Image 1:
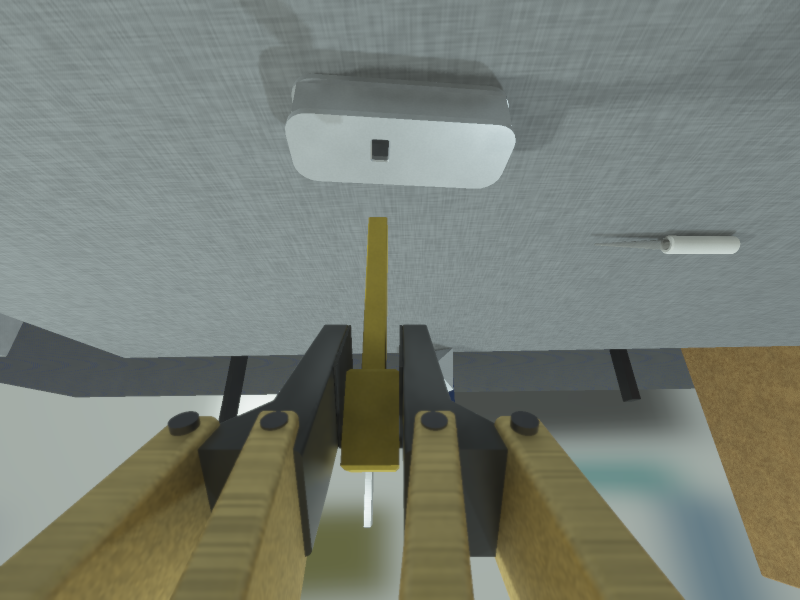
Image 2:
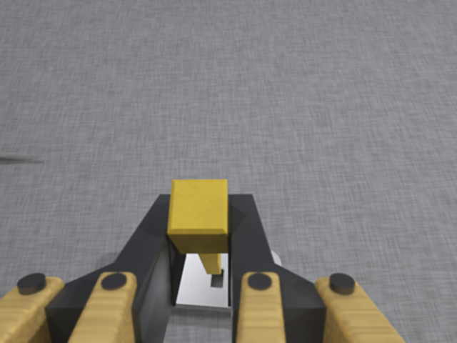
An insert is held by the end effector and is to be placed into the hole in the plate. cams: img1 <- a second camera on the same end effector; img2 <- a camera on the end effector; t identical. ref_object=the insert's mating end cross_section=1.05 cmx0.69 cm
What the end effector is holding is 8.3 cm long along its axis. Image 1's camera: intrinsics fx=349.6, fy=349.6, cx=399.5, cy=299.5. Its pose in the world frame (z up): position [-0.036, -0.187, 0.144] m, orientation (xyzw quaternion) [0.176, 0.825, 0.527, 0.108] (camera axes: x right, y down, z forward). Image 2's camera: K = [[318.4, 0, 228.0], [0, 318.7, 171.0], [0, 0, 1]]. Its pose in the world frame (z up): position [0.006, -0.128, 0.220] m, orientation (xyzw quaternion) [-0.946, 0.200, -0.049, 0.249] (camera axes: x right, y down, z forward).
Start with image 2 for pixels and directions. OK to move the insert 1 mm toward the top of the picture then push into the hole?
Not yet. Swing the insert's tail end 3 degrees toward the top of the picture, pivoting on its tip. Roll it 4 degrees clockwise, as seen from its tail end. Then make that move, and push it straight in.
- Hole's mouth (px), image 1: [380, 151]
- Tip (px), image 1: [378, 225]
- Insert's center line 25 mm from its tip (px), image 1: [377, 281]
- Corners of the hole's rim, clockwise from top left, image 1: [371, 140], [389, 141], [388, 161], [371, 160]
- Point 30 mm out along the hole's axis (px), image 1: [379, 206]
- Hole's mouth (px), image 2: [217, 277]
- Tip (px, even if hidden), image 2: [213, 263]
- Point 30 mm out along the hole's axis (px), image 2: [215, 266]
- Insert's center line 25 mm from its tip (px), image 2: [211, 252]
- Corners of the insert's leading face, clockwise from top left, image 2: [208, 254], [219, 254], [219, 273], [208, 273]
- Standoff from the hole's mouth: 39 mm
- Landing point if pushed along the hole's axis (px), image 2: [217, 279]
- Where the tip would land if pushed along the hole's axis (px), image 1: [380, 149]
